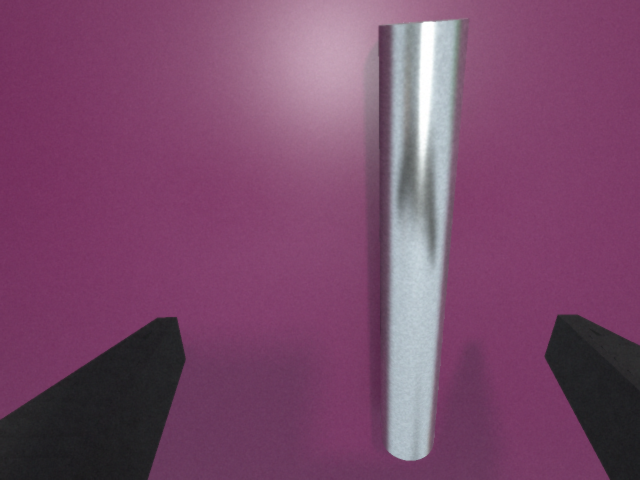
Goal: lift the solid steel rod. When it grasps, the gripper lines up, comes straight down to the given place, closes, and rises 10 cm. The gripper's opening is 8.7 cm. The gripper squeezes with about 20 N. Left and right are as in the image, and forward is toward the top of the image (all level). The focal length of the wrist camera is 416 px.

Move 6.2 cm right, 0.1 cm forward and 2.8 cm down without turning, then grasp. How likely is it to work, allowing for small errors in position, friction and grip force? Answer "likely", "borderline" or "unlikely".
unlikely

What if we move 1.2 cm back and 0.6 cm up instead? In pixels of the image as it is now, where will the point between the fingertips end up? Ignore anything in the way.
(365, 395)

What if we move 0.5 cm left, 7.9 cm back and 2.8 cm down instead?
(333, 448)

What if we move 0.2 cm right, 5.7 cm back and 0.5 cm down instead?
(360, 470)

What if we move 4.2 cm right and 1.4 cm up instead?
(577, 383)

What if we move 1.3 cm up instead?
(371, 377)
